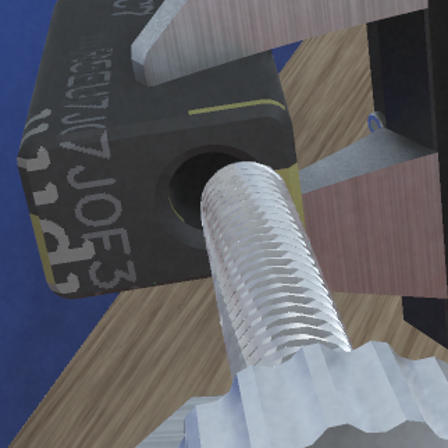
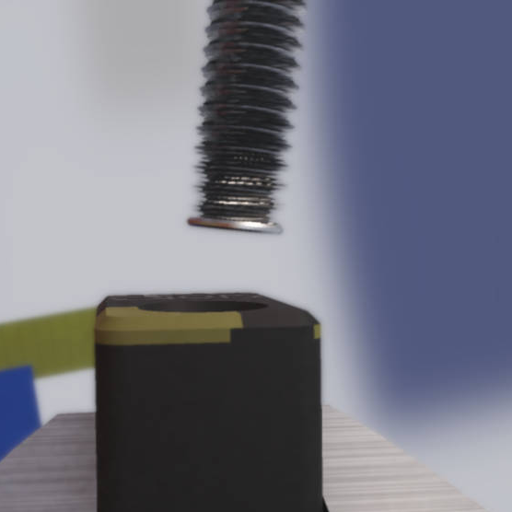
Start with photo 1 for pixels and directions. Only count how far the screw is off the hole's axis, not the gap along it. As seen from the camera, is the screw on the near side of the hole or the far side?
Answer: near
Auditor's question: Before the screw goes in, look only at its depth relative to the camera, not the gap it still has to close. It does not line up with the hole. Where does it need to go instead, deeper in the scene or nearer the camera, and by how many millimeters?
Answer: Deeper in the scene, 3.5 mm
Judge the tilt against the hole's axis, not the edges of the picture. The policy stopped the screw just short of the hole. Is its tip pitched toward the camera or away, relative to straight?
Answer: Its tip is pitched away from the camera.
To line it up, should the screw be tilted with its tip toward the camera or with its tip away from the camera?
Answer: Tilt it 6.4° with its tip toward the camera.
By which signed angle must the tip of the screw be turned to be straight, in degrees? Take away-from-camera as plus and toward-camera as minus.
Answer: -6.4°
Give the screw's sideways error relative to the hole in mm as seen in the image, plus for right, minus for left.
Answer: +4.0 mm
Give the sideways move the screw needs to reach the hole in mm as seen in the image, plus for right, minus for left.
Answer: -4.0 mm
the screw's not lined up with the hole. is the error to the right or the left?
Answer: to the right
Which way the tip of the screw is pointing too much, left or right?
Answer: It points too much to the left.
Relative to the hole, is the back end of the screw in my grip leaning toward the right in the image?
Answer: Yes
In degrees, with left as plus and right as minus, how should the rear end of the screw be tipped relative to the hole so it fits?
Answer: +2.5°
